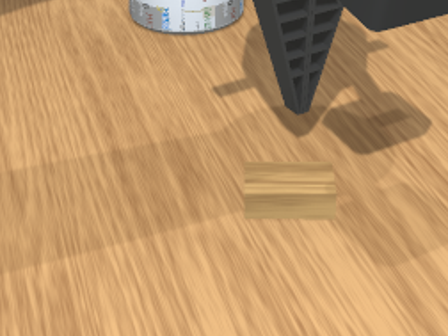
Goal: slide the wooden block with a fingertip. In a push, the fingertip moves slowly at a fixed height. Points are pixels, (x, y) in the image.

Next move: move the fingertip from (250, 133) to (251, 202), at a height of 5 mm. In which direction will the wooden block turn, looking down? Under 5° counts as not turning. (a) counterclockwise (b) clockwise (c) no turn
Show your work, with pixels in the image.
In the image, it goes mostly down.
The center of mass is at (288, 189).
The push's line passes left of the center of mass.
Pushing down, left of the center of mass, turns it counterclockwise.
Answer: a
